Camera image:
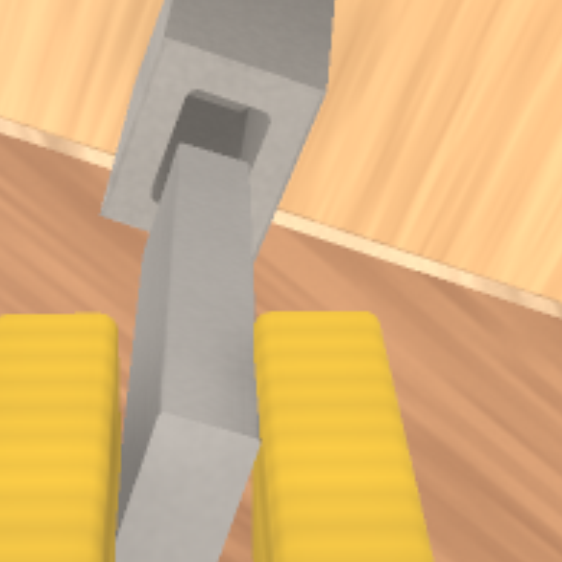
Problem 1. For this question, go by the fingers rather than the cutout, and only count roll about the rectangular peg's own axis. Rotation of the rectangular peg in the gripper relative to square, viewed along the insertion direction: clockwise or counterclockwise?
Clockwise
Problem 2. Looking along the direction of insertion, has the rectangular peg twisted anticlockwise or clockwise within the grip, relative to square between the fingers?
clockwise
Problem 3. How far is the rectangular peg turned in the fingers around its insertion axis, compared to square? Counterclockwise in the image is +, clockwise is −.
-17.6°
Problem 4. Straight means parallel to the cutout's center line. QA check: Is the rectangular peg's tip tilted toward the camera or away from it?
The tip is tilted 13.2° away from the camera.
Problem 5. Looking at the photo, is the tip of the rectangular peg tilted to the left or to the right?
To the left.
